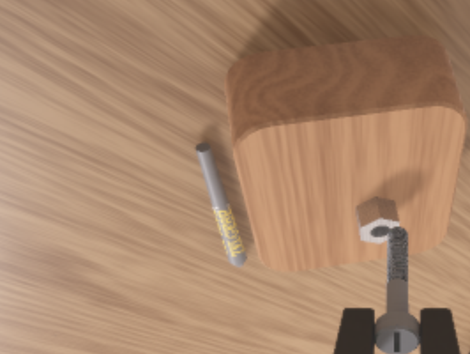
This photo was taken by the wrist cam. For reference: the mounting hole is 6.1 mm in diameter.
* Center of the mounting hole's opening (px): (380, 231)
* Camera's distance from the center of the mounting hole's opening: 21.6 cm
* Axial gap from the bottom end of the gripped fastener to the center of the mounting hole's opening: 24.0 mm
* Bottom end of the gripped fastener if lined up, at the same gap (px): (395, 303)
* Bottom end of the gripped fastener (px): (397, 234)

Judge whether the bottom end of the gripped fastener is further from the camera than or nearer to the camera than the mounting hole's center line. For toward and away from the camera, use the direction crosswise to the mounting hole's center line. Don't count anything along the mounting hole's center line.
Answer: Nearer

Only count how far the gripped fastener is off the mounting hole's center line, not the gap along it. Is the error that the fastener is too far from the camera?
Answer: No
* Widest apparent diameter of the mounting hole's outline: 21 px
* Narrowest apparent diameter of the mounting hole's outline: 11 px
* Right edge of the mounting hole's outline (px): (390, 229)
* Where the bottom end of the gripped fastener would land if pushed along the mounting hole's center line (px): (379, 152)
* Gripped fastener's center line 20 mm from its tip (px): (397, 295)

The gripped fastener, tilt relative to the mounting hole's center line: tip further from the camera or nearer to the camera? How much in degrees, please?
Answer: Further, 17.2°

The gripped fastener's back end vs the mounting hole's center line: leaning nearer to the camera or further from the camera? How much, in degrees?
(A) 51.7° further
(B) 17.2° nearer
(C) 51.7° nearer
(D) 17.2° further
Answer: B
